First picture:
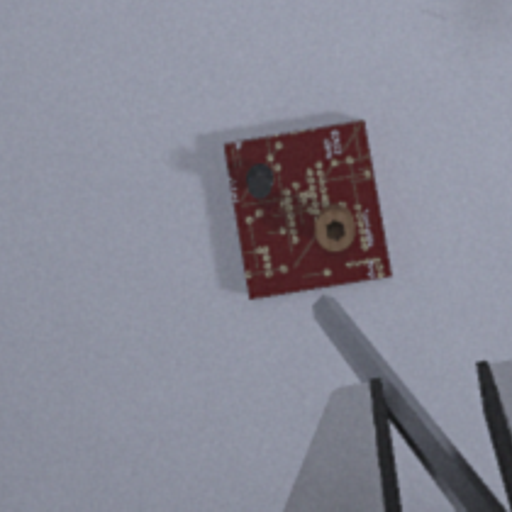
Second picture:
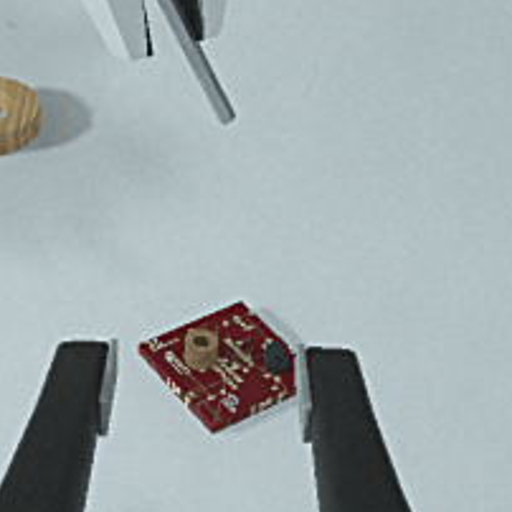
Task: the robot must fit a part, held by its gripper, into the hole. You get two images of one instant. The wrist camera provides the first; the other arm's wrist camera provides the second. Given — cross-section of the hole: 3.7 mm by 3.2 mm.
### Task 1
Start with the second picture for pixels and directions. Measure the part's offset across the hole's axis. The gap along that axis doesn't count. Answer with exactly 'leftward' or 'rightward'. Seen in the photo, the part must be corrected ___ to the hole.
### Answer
leftward
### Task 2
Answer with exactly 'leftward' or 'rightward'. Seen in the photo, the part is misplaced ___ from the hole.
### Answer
rightward
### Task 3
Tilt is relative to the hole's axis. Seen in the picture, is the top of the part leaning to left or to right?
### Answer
left
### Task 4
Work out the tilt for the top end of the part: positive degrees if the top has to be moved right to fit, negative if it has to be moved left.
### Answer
+25°
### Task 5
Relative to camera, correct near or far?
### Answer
Far
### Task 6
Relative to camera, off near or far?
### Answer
Near
